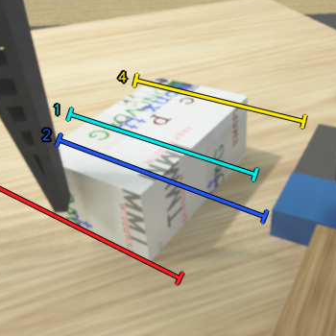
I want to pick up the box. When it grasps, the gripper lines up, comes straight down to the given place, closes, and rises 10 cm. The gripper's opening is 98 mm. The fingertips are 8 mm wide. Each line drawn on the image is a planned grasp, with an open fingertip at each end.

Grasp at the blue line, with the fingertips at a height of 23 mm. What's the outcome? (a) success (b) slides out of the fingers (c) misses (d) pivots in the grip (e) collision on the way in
a
